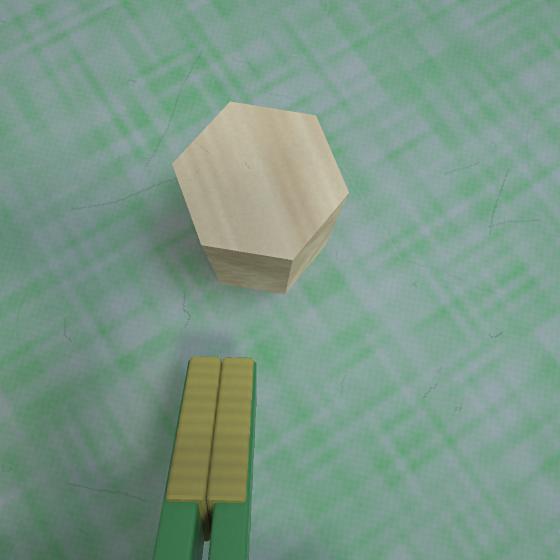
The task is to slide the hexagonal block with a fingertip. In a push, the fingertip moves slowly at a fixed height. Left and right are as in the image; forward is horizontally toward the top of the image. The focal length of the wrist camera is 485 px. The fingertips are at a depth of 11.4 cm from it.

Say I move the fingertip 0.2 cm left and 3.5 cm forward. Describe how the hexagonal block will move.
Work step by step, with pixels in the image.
The push goes from (223, 383) to (220, 239).
In the image, it goes mostly up.
The center of mass is at (261, 211).
The push's line passes left of the center of mass.
Pushing up, left of the center of mass, turns it clockwise.
Answer: It slides, and turns clockwise by about 10° (seen from above).
